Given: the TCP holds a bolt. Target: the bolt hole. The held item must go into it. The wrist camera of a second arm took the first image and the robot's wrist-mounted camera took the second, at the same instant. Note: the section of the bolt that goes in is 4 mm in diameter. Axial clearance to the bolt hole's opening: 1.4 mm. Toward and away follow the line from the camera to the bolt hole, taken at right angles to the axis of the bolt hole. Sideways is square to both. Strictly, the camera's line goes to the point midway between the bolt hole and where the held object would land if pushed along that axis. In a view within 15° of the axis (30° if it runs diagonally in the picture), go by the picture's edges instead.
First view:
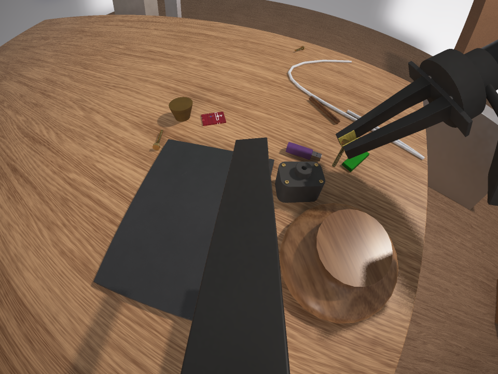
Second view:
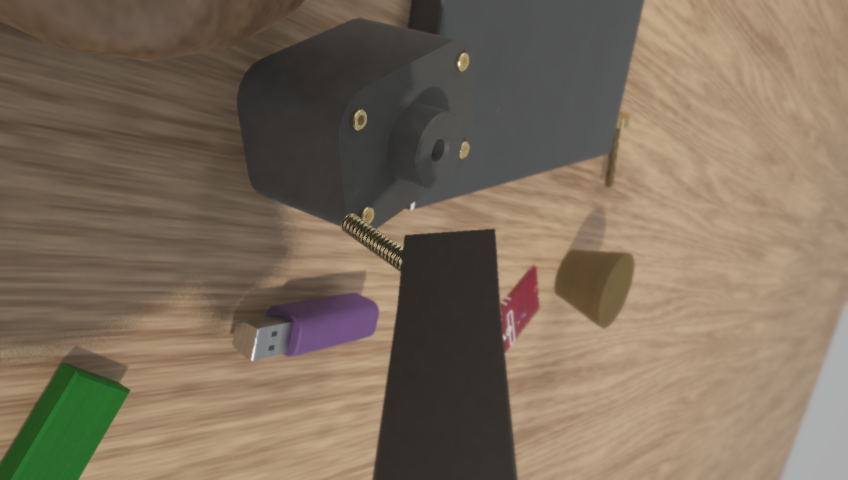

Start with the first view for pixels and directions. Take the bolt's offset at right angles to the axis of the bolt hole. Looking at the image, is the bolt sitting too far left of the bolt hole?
No
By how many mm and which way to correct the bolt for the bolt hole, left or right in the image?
27 mm left
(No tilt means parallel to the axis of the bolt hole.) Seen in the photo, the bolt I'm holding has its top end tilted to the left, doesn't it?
No
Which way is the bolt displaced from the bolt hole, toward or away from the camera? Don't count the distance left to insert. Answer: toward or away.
away
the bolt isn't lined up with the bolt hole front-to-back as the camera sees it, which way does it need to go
forward, toward the camera
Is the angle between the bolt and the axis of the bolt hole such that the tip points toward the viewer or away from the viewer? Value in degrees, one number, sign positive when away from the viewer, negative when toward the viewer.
-10
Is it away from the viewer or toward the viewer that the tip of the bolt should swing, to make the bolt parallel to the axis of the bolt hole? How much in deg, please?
away, 10 degrees
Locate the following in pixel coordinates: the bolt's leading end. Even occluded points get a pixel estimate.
(333,166)
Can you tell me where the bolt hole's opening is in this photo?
(304,167)
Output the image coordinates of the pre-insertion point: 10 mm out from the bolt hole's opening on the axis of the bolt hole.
(306,160)
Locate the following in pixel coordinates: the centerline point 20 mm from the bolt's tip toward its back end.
(341,151)
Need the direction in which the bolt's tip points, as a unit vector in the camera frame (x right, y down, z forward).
[-0.21, 0.67, 0.71]
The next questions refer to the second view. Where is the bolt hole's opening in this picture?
(440,151)
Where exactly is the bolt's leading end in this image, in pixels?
(348,222)
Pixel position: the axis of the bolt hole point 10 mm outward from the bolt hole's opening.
(480,163)
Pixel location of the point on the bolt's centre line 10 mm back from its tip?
(383,247)
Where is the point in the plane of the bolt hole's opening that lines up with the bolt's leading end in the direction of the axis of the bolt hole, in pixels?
(342,219)
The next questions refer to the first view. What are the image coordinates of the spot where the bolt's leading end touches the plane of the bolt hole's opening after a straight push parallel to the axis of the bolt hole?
(332,167)
